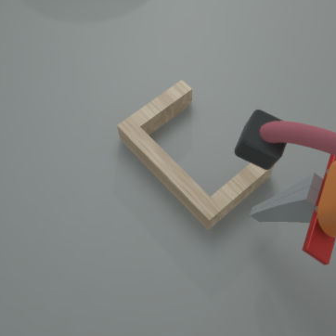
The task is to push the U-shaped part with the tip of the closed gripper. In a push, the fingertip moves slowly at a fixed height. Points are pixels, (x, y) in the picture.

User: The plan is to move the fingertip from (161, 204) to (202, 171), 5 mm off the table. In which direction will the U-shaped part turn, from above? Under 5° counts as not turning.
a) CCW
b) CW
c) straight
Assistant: a
